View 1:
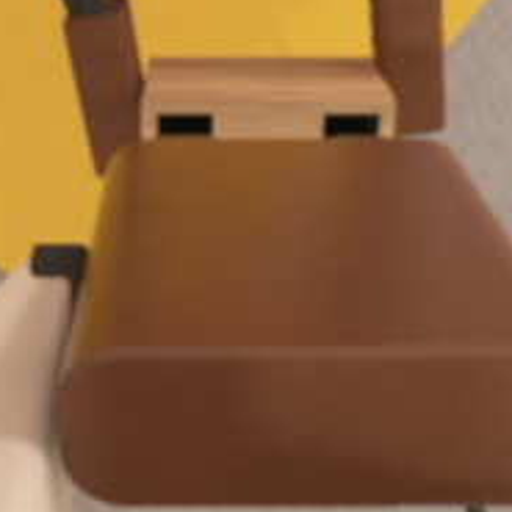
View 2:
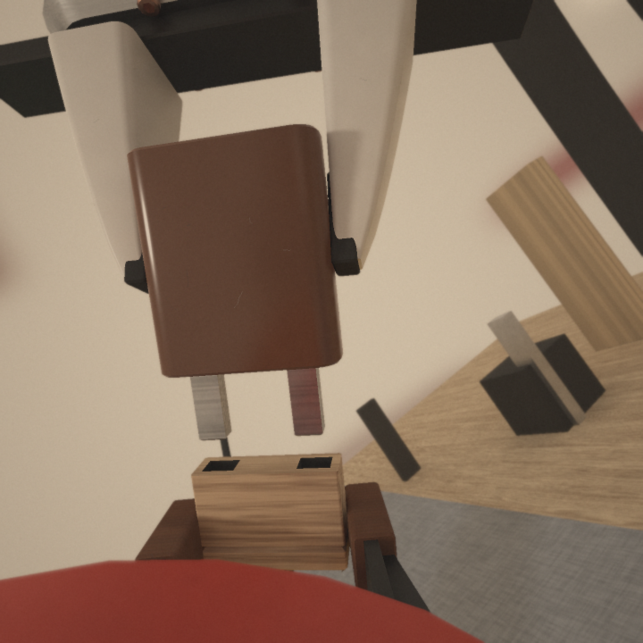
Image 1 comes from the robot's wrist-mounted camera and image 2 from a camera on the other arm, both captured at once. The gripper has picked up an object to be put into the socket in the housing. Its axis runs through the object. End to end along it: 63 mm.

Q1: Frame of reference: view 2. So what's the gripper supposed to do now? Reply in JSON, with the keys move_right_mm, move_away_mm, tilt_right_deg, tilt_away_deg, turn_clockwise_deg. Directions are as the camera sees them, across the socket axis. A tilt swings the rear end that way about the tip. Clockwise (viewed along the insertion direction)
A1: {"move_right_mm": 0.3, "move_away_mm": -0.1, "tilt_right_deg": 0, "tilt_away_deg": 0, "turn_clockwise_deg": 0}
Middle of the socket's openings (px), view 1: (267, 133)
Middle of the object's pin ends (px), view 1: (273, 150)
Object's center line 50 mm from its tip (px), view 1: (312, 346)
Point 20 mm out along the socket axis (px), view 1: (277, 187)
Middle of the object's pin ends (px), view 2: (262, 435)
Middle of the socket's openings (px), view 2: (267, 464)
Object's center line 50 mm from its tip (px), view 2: (233, 209)
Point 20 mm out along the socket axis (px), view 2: (257, 379)
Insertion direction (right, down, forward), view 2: [0.10, 0.99, 0.14]
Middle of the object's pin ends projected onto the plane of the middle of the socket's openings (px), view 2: (265, 464)
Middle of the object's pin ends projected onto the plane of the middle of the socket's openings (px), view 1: (270, 133)
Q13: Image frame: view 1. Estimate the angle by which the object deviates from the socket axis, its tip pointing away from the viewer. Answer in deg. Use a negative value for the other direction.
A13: 0
